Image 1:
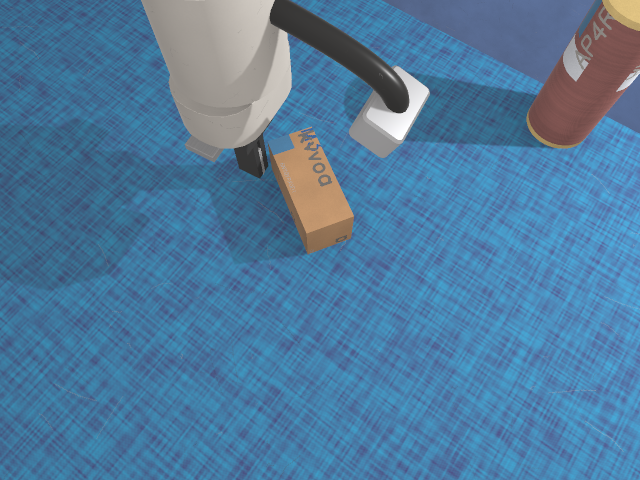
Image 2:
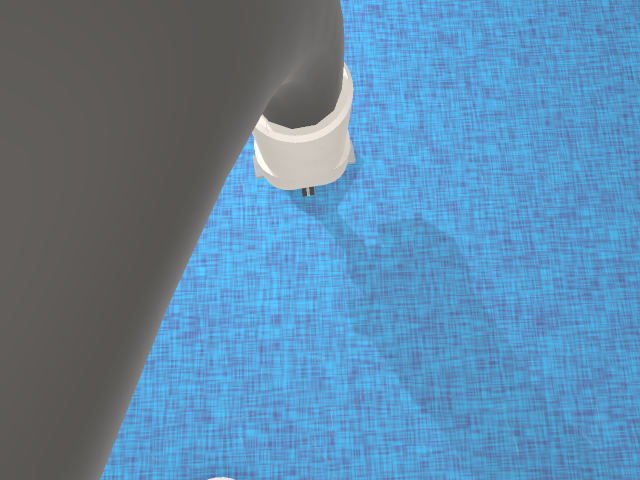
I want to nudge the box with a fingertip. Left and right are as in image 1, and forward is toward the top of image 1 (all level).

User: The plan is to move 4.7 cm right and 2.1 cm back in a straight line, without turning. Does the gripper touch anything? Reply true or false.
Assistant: true
